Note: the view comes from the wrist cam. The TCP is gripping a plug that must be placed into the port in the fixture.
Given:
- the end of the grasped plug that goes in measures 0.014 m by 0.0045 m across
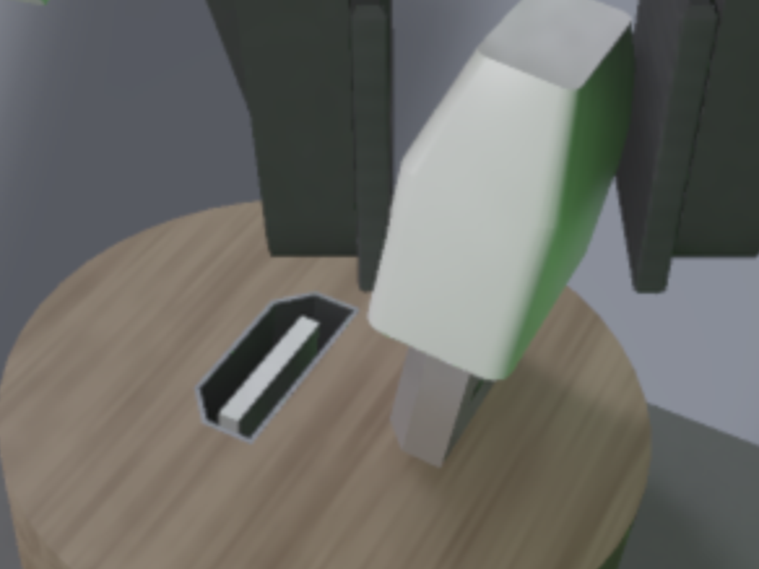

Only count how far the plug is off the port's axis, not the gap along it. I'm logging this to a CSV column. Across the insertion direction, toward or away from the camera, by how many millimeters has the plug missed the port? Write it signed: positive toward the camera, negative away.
2.5
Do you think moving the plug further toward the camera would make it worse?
Yes
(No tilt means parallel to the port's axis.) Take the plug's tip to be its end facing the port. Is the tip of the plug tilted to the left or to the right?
The tip is tilted to the left.
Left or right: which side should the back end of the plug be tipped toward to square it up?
Left
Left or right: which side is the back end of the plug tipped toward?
Right
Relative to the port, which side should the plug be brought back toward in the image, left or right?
Left
